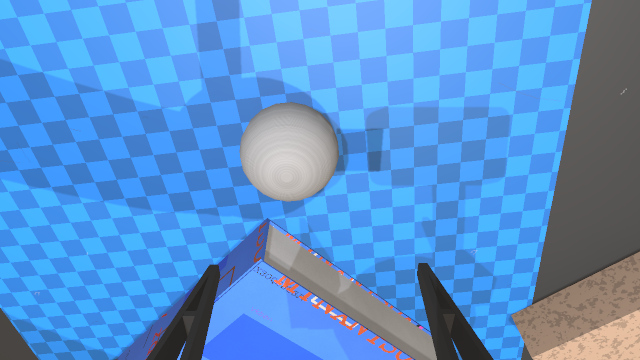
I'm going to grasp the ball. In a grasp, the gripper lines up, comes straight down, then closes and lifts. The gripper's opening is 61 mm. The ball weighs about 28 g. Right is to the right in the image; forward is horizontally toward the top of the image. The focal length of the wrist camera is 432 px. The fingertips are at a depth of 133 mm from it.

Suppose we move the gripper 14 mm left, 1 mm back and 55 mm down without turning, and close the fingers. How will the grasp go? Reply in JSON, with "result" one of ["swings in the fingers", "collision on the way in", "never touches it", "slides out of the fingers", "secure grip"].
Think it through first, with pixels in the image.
Open fingertips: (212, 178) and (358, 177)
Their height above the table: 41 mm
Way in: clear.
The fingers overlap it by 3 mm from their tips.
They meet a corner or a slope.
That's too steep for friction to hold.
Answer: {"result": "slides out of the fingers"}

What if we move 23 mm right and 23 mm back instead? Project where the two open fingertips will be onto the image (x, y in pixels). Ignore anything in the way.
(295, 320) and (476, 318)

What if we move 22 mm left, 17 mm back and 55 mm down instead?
(196, 210) and (336, 210)
